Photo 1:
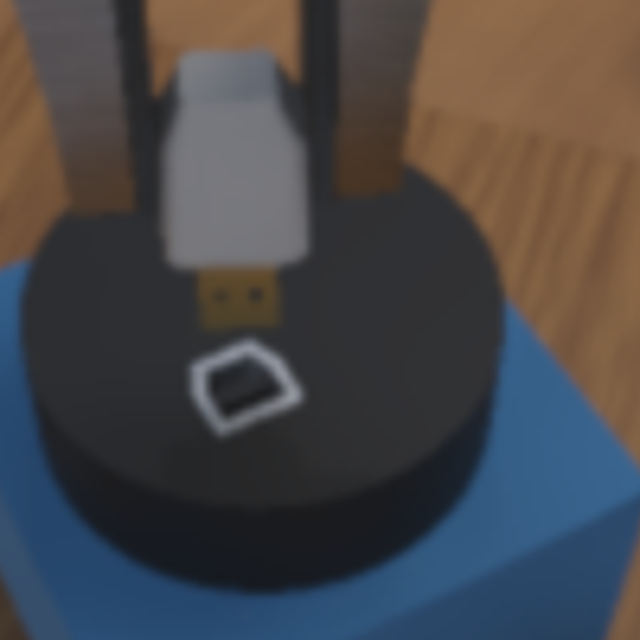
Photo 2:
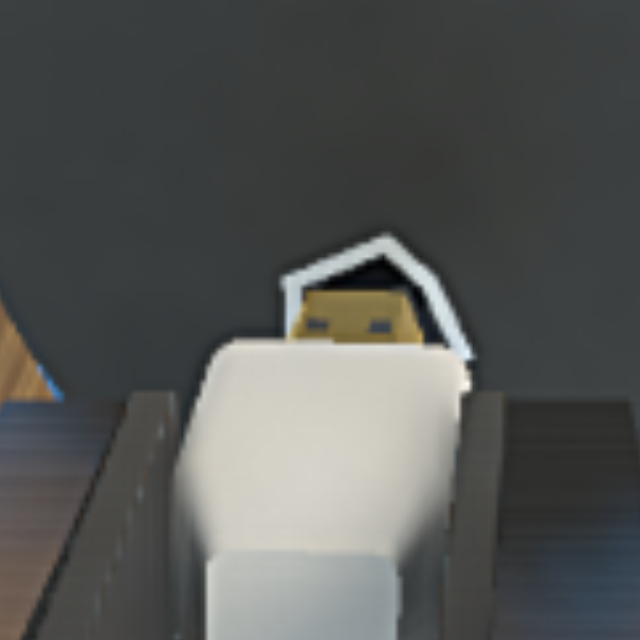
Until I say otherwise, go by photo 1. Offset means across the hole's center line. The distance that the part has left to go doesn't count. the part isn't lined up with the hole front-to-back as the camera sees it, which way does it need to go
forward, toward the camera

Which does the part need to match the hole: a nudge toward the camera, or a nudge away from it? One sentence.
It needs a nudge toward the camera.

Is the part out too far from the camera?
Yes

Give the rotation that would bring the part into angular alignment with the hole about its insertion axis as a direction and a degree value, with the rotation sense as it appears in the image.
anticlockwise 25 deg

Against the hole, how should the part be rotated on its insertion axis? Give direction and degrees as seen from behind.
Anticlockwise 25°

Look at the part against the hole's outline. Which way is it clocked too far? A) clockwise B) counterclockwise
A
